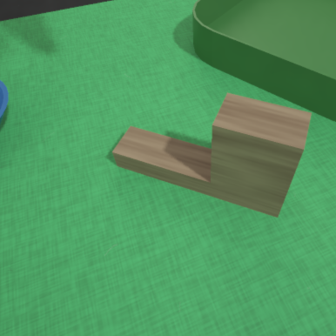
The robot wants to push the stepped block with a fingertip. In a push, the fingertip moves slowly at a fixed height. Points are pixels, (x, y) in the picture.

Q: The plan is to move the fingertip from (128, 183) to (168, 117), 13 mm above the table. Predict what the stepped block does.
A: It slides, and turns clockwise by about 40° (seen from above).
